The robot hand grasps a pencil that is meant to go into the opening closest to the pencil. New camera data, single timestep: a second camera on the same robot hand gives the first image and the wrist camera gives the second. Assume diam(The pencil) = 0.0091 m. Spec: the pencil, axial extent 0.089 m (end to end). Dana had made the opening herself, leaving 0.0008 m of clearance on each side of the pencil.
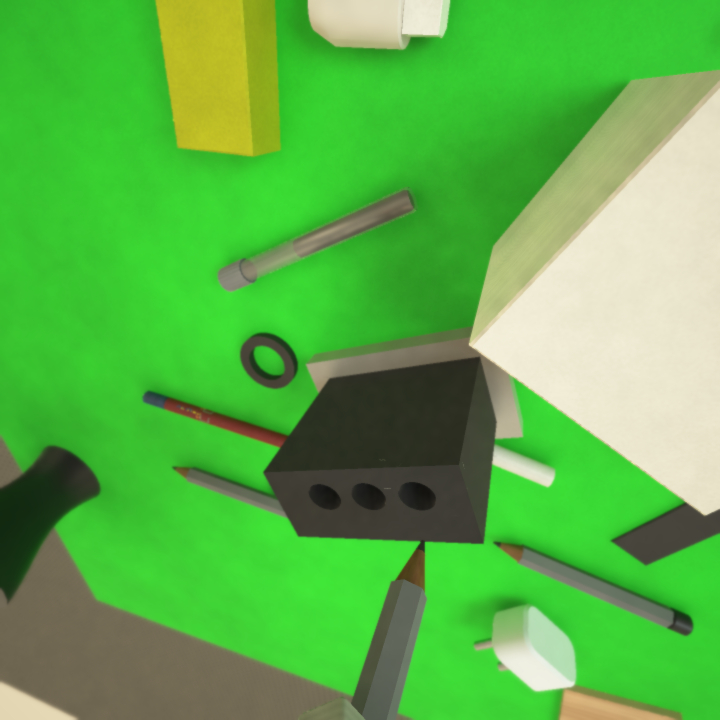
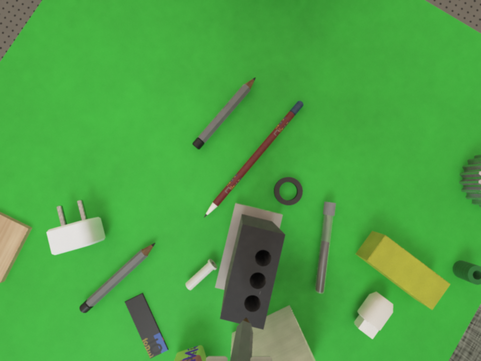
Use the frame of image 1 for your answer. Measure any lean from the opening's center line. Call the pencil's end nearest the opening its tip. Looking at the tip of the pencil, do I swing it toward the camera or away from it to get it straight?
Away

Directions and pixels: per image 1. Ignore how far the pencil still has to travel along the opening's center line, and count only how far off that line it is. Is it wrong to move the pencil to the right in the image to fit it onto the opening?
Yes

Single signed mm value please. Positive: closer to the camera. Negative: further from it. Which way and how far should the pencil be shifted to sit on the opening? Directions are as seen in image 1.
2

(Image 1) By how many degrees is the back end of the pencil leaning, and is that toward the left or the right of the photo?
2.4°, toward the left.

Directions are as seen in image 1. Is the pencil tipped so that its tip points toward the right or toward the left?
Its tip points toward the right.

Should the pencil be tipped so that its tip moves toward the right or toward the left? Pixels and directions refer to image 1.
Its tip should move toward the left.
